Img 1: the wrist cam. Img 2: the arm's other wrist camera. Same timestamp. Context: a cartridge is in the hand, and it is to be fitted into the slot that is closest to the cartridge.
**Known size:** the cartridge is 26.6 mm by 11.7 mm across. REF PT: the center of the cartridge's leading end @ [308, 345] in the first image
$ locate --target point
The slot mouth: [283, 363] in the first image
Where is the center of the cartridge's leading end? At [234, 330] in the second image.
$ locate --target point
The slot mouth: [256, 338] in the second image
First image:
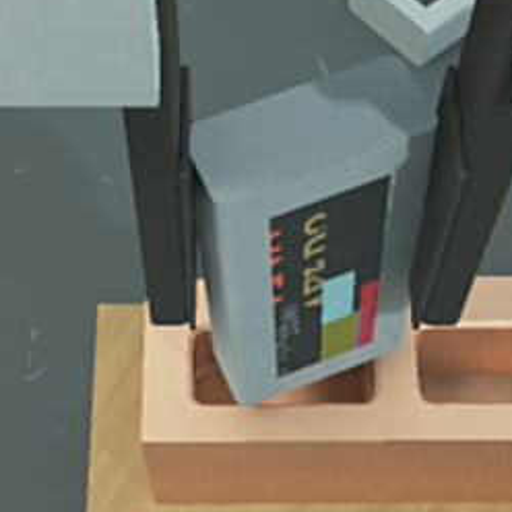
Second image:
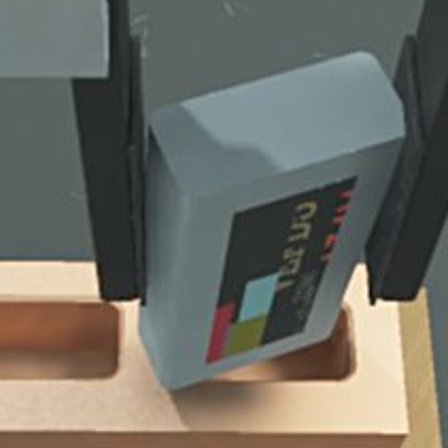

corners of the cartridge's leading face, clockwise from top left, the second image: [133, 323], [301, 269], [334, 336], [163, 393]
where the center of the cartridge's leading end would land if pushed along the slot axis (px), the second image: [232, 343]
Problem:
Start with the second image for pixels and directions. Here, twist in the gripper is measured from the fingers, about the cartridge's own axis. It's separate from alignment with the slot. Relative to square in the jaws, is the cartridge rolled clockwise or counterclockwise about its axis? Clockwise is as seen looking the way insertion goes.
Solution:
counterclockwise
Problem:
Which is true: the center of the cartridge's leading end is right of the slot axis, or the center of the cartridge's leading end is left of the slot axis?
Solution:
left
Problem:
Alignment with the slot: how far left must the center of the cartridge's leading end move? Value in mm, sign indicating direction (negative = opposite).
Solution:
-3.4
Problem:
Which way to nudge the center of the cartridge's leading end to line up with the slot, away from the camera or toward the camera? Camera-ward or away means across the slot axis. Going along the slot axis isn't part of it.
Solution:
away
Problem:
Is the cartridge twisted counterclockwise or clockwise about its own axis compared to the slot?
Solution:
counterclockwise
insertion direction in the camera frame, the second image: [-0.02, 0.40, 0.92]
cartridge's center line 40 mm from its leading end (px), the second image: [272, 161]
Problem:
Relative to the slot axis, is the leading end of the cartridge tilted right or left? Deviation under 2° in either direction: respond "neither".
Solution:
left
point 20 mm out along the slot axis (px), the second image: [269, 266]
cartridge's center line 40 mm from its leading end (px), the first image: [309, 168]
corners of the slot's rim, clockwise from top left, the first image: [192, 327], [373, 325], [377, 401], [191, 402]
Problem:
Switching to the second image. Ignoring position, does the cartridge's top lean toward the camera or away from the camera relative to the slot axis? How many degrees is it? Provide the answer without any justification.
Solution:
toward, 1°
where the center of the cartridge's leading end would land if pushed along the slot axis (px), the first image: [307, 358]
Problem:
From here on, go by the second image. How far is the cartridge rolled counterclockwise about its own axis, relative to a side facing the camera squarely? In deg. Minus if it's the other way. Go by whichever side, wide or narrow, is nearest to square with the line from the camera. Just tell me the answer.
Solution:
+34
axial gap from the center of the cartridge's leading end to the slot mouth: 4.1 mm
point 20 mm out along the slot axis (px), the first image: [287, 292]
